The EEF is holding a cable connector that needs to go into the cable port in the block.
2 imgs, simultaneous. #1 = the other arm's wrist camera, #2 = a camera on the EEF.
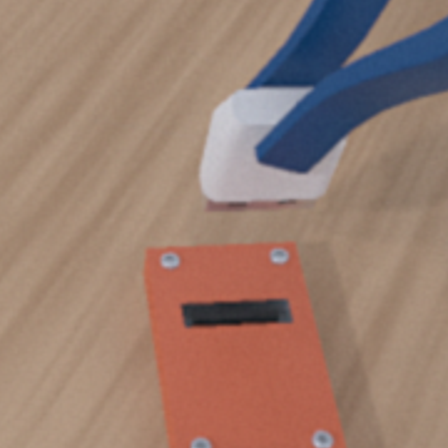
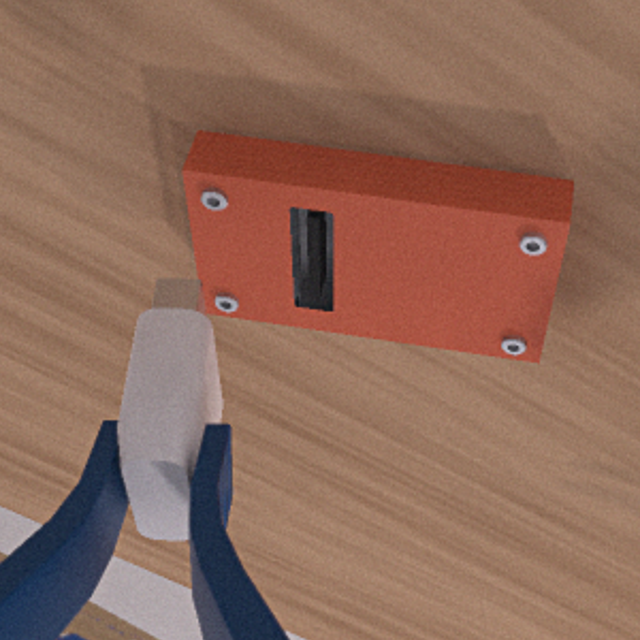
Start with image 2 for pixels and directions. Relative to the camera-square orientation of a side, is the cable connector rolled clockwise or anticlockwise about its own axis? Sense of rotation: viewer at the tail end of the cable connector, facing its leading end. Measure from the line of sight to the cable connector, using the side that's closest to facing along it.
Anticlockwise
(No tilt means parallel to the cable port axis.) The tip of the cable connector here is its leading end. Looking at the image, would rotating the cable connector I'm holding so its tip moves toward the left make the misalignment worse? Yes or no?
Yes
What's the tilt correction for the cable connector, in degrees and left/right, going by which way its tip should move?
8.2° right
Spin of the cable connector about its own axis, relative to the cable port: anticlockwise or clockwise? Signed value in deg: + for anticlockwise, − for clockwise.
0.0
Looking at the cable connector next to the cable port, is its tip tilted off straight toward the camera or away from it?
Its tip is tilted off away from the camera.
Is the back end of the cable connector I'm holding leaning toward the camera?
Yes.
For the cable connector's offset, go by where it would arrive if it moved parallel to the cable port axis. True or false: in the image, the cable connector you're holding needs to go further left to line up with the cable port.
False
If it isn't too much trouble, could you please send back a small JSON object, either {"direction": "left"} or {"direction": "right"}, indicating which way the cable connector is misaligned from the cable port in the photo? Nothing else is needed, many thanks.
{"direction": "left"}
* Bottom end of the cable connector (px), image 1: x=257, y=198
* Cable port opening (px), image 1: x=236, y=313
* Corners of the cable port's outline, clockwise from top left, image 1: x=180, y=303, x=288, y=298, x=294, y=322, x=184, y=328
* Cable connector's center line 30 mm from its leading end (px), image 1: x=283, y=117
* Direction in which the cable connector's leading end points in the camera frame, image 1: [-0.07, 0.41, 0.91]
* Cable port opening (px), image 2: x=312, y=262
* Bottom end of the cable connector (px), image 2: x=187, y=330
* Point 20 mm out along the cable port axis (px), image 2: x=289, y=346
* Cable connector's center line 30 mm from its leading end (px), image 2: x=164, y=481
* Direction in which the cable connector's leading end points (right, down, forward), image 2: [0.03, -0.78, 0.63]
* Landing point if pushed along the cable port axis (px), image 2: x=220, y=233
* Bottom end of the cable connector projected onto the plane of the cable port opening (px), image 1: x=243, y=260
